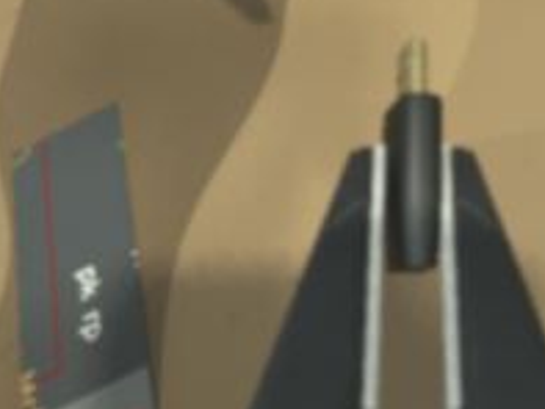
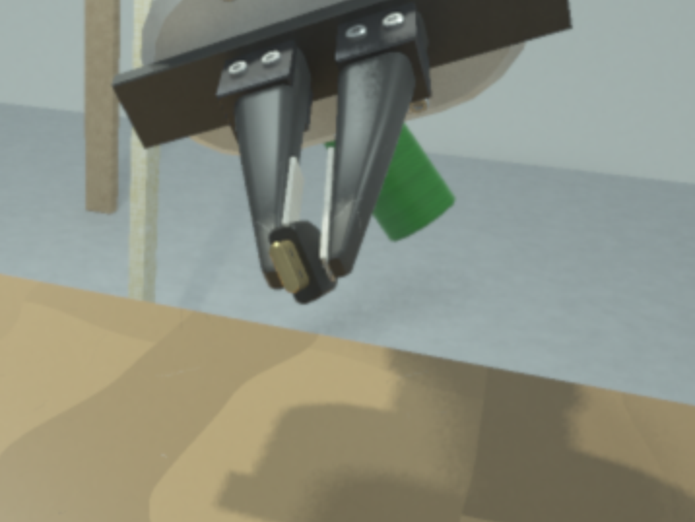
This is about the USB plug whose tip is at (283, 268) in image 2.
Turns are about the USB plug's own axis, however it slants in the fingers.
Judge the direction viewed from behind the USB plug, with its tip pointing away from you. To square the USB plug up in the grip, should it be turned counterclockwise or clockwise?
counterclockwise
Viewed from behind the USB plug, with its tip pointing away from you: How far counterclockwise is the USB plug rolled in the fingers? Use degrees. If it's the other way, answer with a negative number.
-12
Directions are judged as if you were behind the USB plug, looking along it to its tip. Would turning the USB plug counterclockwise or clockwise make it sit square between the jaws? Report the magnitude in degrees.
12° counterclockwise
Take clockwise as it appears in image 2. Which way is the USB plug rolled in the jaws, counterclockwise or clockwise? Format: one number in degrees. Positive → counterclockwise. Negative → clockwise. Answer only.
12
